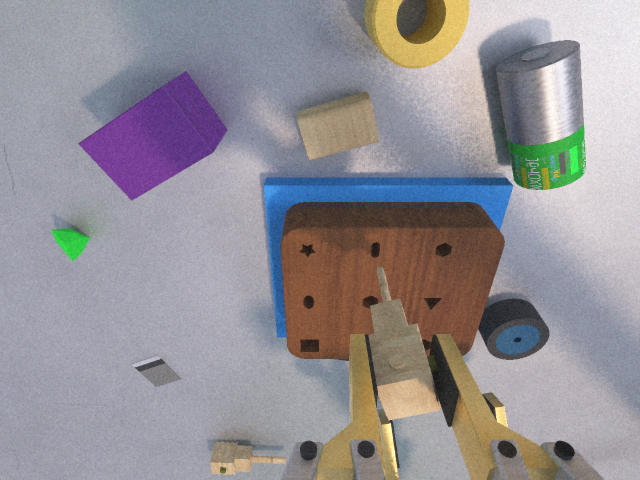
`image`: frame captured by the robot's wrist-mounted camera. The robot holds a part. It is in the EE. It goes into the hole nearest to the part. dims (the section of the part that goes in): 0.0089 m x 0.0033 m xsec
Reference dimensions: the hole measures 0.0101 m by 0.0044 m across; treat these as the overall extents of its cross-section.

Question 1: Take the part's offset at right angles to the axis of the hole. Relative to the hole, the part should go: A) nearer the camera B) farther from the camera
A

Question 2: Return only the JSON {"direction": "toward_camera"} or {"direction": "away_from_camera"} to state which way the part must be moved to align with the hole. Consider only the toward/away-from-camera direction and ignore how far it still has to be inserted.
{"direction": "toward_camera"}

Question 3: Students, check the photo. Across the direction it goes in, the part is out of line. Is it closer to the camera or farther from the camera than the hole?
Farther

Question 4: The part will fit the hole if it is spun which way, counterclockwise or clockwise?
clockwise

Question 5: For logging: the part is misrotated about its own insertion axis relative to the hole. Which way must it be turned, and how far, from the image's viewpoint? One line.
clockwise 19 degrees

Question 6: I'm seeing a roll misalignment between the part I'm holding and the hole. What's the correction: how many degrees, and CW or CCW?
19° CW

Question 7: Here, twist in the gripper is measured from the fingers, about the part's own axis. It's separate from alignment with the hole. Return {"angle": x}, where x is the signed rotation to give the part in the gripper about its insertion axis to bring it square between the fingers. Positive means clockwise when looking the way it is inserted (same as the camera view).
{"angle": 19}

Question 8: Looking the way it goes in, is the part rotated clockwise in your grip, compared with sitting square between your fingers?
No
